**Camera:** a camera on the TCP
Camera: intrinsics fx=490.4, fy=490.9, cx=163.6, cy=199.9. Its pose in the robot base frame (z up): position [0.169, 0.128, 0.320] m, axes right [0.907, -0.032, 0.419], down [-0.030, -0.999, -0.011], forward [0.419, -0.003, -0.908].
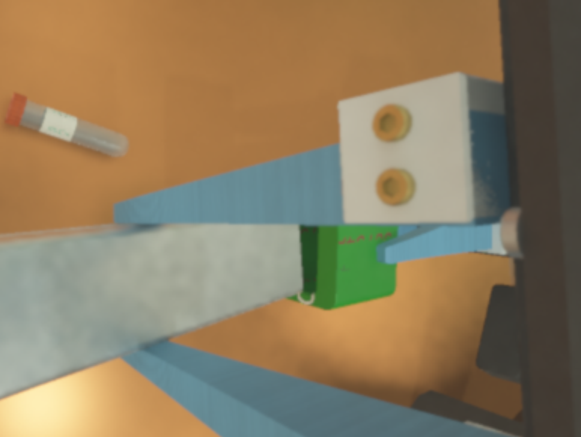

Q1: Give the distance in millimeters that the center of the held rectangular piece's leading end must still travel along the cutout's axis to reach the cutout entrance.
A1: 35.4 mm
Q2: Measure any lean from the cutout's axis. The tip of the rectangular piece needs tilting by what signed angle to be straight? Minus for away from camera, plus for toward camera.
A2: +13°
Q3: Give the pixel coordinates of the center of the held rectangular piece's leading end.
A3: (277, 250)
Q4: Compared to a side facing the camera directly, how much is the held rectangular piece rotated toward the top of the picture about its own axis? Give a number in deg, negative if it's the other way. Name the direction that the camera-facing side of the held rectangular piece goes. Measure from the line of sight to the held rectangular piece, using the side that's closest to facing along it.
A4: -12
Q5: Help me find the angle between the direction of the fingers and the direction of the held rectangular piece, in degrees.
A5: 77
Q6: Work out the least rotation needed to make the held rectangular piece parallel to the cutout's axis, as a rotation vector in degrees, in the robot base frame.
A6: [0, -13, -1]
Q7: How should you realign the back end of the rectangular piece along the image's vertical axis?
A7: Tilt it up
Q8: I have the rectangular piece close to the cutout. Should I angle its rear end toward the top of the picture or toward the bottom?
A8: Top
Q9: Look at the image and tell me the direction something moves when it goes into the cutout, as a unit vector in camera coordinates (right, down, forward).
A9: [0.84, -0.03, 0.55]
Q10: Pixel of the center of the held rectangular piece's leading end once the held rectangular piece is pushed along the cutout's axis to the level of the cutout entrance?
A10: (332, 244)
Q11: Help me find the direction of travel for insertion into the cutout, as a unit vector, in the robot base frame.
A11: [0.99, 0.00, -0.15]
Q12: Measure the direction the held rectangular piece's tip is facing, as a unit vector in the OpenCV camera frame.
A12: [0.69, -0.04, 0.73]
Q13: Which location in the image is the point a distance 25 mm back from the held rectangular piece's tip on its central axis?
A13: (243, 258)
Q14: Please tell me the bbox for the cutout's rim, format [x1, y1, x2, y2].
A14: [281, 217, 317, 295]
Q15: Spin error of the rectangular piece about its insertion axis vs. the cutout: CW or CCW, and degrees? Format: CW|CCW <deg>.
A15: CCW 6
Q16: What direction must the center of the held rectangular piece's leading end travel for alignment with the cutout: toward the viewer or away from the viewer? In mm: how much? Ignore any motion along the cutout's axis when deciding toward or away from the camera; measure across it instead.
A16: 21.0 mm away
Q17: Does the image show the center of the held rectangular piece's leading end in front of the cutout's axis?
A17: Yes
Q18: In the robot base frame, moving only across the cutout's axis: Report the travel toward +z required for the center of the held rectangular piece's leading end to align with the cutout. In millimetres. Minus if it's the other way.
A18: -19.9
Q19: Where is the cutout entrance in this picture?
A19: (298, 255)
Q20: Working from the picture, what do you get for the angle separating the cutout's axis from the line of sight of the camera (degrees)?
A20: 42
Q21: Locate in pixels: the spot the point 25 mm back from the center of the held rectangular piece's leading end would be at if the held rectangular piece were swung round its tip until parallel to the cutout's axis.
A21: (232, 256)
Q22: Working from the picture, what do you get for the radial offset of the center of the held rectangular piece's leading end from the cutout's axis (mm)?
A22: 21.2
